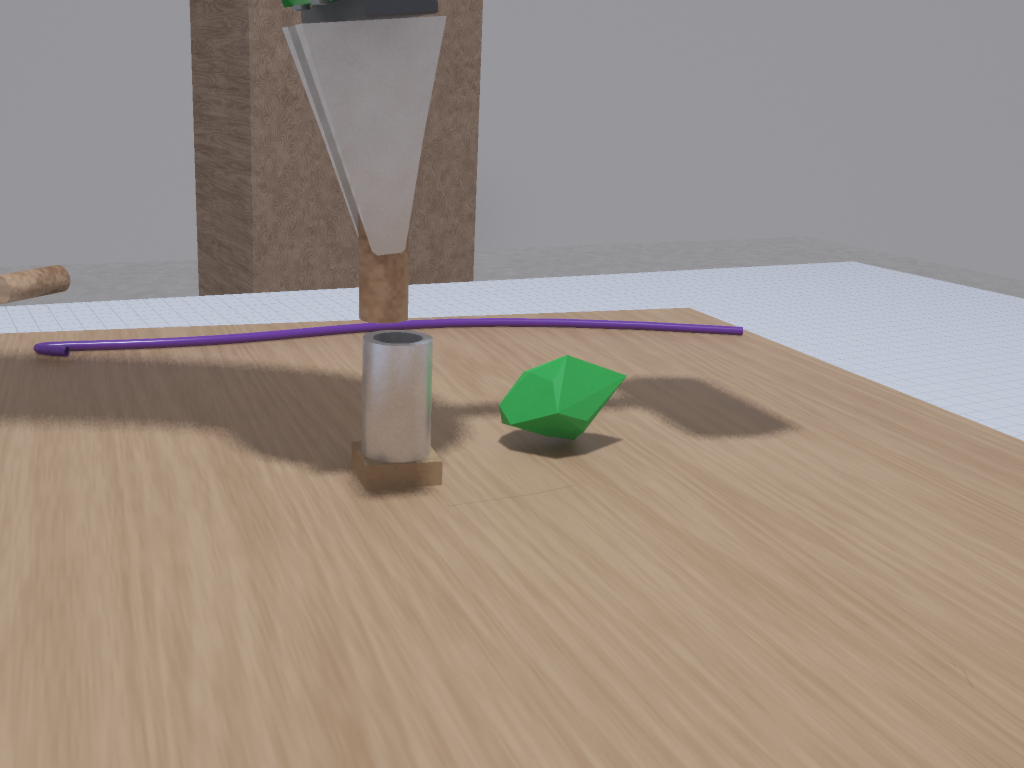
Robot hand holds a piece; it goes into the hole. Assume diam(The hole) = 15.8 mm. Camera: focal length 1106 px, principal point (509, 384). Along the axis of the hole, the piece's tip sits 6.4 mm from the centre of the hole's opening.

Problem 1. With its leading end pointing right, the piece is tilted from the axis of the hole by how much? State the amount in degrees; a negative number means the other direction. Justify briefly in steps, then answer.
Leading end at (383, 318)
10 mm back along its center line: (383, 286)
If it were straight, that would be at (384, 286)
The difference has a component of 0.5 px left
At about 3.26 px/mm, that's 0.5 / 3.26 = 0.2 mm
Its back end leans asin(0.2 / 10) = 1° that way, so its leading end points right
Final answer: 1
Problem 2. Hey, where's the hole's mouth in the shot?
(398, 337)
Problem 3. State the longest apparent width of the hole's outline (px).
50 px
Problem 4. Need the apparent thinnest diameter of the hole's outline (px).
11 px
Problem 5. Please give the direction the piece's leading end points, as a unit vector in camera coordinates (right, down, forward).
[-0.03, 0.96, 0.27]
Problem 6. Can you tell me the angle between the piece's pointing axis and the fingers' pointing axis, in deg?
5°
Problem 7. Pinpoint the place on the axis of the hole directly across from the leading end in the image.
(398, 317)
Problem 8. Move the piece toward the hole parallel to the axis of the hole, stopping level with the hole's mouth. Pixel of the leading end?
(383, 338)
